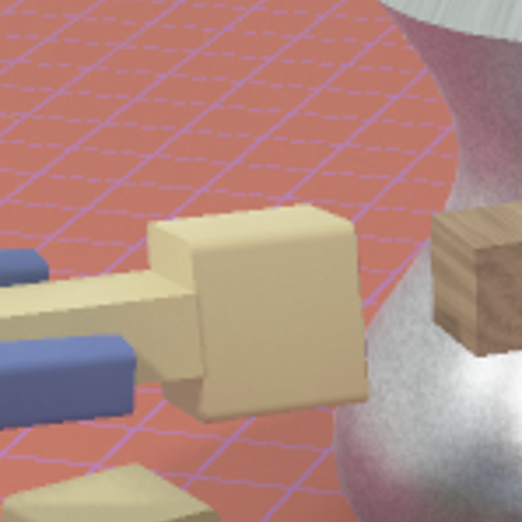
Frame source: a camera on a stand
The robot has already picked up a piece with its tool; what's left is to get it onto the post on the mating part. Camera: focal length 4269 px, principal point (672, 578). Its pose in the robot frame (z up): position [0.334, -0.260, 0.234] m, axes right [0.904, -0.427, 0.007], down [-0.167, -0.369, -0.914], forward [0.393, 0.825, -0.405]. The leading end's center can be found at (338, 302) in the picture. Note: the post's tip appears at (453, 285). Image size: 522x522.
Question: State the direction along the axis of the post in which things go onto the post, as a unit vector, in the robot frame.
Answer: [1.00, 0.00, 0.00]
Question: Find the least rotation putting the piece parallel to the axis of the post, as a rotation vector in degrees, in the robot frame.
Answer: [0, 0, 4]
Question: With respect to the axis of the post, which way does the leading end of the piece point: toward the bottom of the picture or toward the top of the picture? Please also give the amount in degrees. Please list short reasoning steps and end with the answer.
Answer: Leading end at (338, 302)
30 mm back along its center line: (121, 328)
If it were straight, that would be at (126, 334)
The difference has a component of 5.9 px toward the top of the picture
At about 7.56 px/mm, that's 5.9 / 7.56 = 0.8 mm
Its back end leans asin(0.8 / 30) = 2° that way, so its leading end points toward the bottom of the picture
So: Down, 2°
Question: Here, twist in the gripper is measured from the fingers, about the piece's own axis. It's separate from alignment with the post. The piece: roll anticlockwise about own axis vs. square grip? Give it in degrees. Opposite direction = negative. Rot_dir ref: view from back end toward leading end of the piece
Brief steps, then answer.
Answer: Across its leading end, its midline runs from (330, 212) to (345, 390)
Square in the fingers, that would run from (335, 216) to (340, 386)
So it's rolled about 12° anticlockwise
So: 12
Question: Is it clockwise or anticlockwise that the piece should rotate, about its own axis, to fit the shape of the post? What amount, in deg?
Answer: Clockwise, 12°
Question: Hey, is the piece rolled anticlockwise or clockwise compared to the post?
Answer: Anticlockwise
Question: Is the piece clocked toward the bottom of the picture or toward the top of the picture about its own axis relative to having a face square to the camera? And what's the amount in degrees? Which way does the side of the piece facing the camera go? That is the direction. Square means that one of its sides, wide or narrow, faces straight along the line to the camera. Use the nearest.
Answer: Down, 9°
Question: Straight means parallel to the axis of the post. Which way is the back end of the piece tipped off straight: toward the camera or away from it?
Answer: The back end is tipped away from the camera.
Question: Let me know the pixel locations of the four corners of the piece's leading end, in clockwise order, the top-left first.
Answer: (305, 202), (355, 222), (371, 404), (321, 377)
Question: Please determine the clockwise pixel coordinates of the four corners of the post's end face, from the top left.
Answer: (430, 213), (475, 248), (476, 358), (432, 321)
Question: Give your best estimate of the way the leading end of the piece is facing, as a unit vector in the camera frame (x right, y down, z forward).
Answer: [0.93, -0.14, 0.33]
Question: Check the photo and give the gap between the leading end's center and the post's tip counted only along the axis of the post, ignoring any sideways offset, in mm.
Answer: 16.9 mm
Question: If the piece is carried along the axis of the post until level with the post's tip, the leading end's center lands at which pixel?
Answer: (453, 284)
